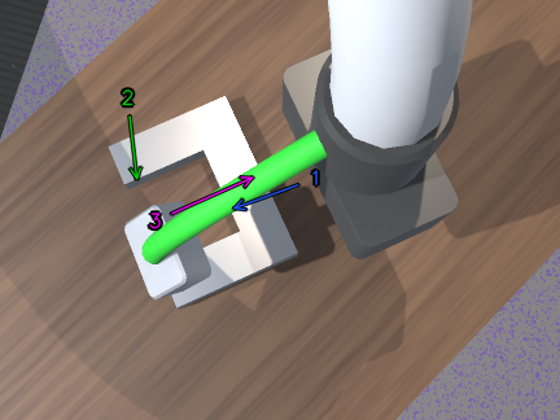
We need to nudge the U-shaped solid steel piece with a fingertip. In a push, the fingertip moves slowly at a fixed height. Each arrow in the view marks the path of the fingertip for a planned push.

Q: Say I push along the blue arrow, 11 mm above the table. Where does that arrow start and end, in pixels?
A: From [298, 184] to [234, 208]

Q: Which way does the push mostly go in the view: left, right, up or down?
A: left

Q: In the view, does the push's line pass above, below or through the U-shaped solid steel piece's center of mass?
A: Below it

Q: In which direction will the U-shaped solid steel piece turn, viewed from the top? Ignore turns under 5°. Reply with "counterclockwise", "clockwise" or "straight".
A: clockwise
